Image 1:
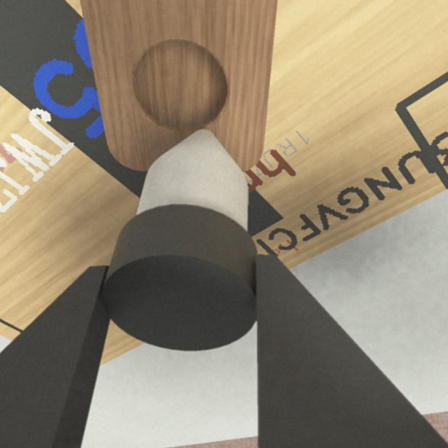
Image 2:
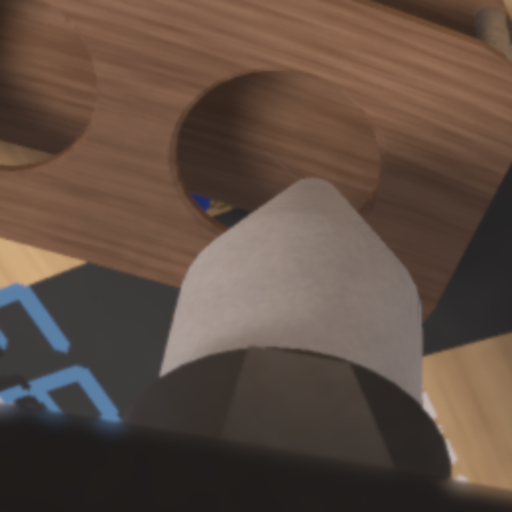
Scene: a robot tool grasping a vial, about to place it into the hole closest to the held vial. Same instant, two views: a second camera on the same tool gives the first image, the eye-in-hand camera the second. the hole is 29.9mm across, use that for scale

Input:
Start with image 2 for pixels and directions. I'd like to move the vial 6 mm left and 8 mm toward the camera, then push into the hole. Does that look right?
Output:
No. That move goes the wrong way. Shift the vial 6 mm left and 8 mm away from the camera. Then slide it straight in.
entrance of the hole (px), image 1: [180, 90]
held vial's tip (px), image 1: [203, 139]
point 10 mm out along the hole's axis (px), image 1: [176, 107]
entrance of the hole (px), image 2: [276, 165]
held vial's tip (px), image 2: [313, 200]
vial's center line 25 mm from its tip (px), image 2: [298, 323]
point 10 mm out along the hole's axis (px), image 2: [270, 201]
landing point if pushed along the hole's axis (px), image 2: [322, 124]
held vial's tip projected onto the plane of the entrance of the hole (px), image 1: [208, 103]
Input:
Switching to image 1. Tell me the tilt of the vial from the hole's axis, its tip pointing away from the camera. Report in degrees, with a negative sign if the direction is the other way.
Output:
0
